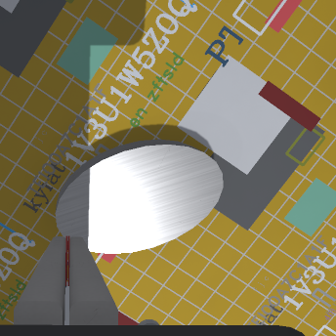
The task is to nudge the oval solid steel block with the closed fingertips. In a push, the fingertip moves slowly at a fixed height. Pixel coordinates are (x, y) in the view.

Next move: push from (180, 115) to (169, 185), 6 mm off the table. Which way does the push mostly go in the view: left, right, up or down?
down

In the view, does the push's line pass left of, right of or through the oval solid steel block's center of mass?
Right of it

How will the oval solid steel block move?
It slides, and turns clockwise by about 20° (seen from above).
